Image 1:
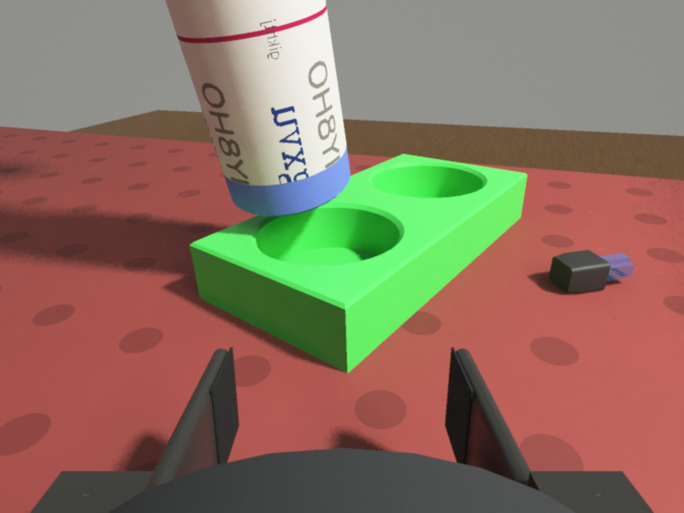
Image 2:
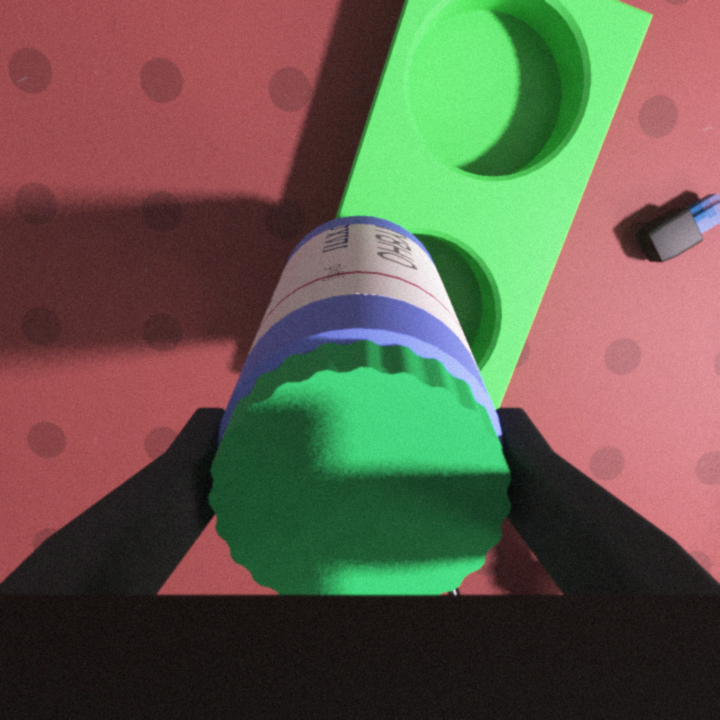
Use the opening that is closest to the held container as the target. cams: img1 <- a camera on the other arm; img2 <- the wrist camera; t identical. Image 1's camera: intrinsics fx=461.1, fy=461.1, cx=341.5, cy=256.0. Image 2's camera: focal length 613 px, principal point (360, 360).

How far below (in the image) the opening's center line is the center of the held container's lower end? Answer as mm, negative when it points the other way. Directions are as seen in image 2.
-11.5
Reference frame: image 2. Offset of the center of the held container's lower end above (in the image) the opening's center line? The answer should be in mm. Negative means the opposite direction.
11.5
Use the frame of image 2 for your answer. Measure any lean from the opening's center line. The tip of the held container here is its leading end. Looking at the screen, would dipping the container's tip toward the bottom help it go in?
Yes
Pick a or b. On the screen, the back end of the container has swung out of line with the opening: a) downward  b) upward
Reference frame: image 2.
a
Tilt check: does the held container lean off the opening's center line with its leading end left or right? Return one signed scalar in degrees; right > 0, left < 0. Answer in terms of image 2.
2
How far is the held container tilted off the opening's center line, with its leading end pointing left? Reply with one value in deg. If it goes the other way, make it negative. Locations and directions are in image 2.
-2
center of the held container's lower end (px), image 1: (291, 185)
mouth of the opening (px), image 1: (327, 229)
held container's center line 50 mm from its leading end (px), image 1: (266, 81)
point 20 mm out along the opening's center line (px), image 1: (325, 188)
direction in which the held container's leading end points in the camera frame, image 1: [0.14, 0.78, 0.61]
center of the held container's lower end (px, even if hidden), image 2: (360, 293)
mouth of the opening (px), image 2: (414, 318)
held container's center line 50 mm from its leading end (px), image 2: (360, 345)
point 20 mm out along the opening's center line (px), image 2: (421, 325)
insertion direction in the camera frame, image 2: [-0.04, -0.20, 0.98]
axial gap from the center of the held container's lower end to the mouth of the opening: 15.6 mm
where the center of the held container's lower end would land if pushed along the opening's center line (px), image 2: (358, 289)
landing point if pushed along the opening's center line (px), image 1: (294, 215)
